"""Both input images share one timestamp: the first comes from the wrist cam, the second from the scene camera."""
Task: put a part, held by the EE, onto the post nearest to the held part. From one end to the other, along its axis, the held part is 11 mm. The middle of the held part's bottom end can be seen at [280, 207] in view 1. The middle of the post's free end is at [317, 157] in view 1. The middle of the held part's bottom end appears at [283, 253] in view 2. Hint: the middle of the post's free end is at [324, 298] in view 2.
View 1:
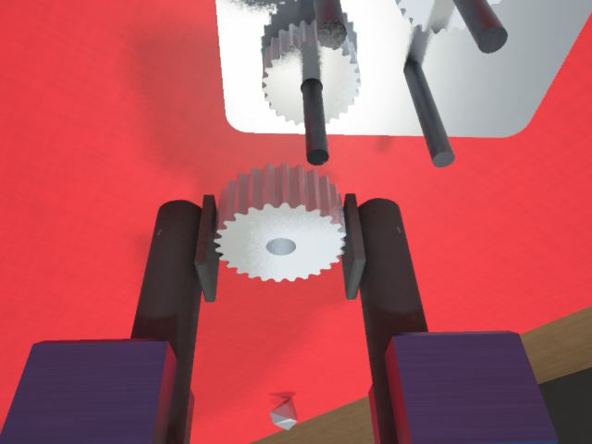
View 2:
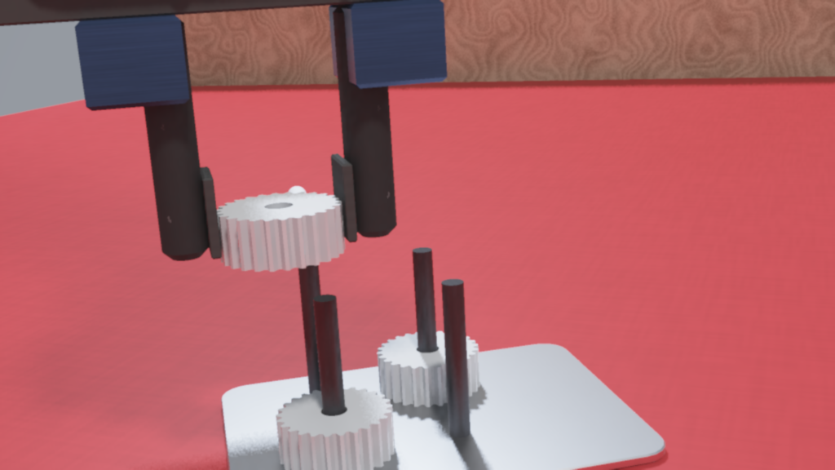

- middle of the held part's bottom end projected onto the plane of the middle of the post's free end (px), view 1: [280, 167]
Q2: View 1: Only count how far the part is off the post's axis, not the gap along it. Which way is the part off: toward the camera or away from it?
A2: Away from the camera, 2.9 mm.
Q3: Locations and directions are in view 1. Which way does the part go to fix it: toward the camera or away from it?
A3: Toward the camera, 2.9 mm.
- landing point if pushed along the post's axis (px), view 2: [288, 307]
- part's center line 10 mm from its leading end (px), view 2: [279, 211]
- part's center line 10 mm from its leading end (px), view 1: [281, 241]
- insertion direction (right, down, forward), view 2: [0.06, 0.97, 0.25]
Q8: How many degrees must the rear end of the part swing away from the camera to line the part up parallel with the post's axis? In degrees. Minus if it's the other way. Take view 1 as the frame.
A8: 0
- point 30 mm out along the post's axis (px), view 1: [326, 257]
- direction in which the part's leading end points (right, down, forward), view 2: [0.06, 0.97, 0.25]
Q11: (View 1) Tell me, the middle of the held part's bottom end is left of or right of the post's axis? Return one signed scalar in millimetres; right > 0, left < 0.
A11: -9.6
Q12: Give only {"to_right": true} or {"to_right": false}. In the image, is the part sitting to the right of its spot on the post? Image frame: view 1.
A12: {"to_right": false}
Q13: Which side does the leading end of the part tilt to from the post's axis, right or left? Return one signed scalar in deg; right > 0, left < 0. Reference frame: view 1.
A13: 0
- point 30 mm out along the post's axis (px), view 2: [314, 176]
